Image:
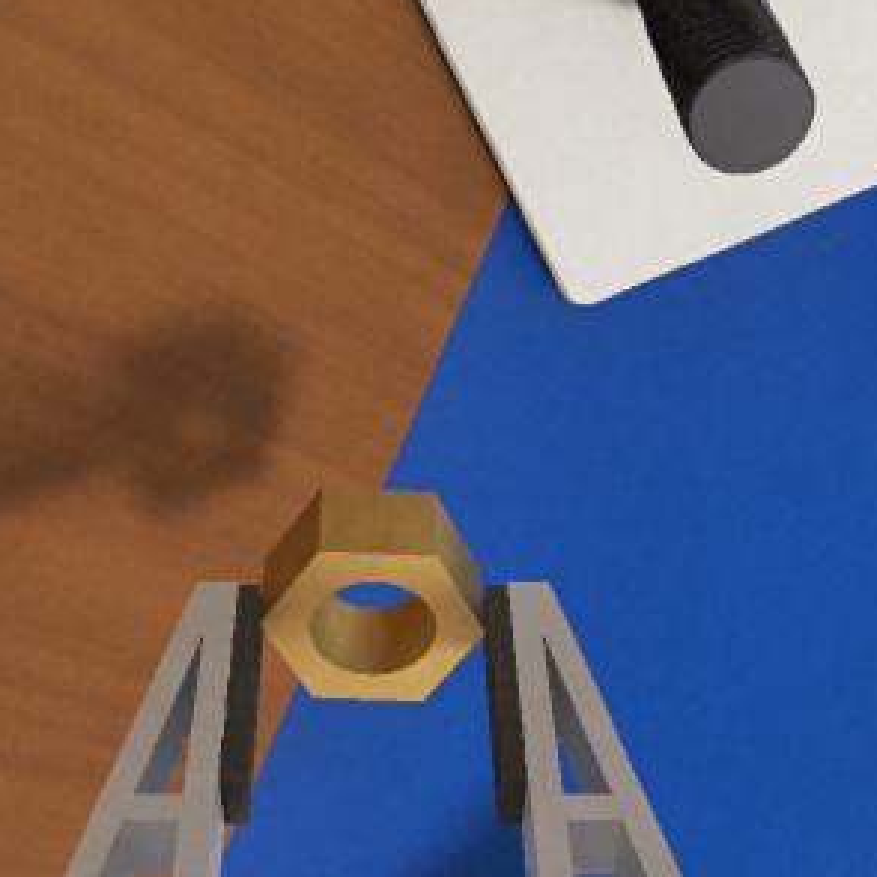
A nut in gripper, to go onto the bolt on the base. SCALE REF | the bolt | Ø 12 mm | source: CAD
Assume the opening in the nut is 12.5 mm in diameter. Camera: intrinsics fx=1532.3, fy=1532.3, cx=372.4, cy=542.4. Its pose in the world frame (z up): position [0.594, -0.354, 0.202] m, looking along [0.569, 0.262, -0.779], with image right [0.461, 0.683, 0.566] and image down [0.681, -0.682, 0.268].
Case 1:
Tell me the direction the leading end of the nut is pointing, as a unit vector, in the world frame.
[0.01, 0.63, -0.77]
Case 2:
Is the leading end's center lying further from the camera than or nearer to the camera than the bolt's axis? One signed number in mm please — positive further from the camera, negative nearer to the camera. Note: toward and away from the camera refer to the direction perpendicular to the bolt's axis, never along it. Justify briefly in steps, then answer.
Leading end at [372, 562], bolt at [750, 117]
Gap along the axis ≈ 10.5 mm
Pushed straight on, it lands at [372, 500]
Its miss has a component of 306.2 px further from the camera
Scale that way ≈ 8.63 px/mm
Offset = 306.2 / 8.63 = 35.5 mm
So: 35.5
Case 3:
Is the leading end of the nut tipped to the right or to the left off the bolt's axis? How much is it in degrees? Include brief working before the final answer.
Leading end at [372, 562]
10 mm back along its center line: [372, 628]
If it were straight, that would be at [372, 628]
The difference has a component of 0.0 px to the left
At about 10.12 px/mm, that's 0.0 / 10.12 = 0.0 mm
Its rear end leans asin(0.0 / 10) = 0° that way
So: 0 deg
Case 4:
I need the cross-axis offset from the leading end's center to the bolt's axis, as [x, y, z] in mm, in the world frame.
[-23.0, 39.0, 31.8]
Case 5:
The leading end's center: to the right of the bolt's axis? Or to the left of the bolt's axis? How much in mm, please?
left, 42.4 mm
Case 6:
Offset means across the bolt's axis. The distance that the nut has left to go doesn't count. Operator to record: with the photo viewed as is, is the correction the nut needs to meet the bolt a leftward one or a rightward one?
Rightward
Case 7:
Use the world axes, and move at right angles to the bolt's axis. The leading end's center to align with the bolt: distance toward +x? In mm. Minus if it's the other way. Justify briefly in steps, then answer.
Move to the right ≈ 42.4 mm, along [0.27, 0.74, 0.61]
Move further from the camera ≈ -35.5 mm, along [0.96, -0.21, -0.16]
x: 42.4 × 0.27 + -35.5 × 0.96 = -22.6 mm
So: -22.6
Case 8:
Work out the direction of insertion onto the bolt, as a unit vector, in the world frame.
[0.01, 0.63, -0.77]
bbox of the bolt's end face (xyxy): [686, 55, 815, 176]
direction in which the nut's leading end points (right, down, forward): [0.00, -0.63, 0.77]
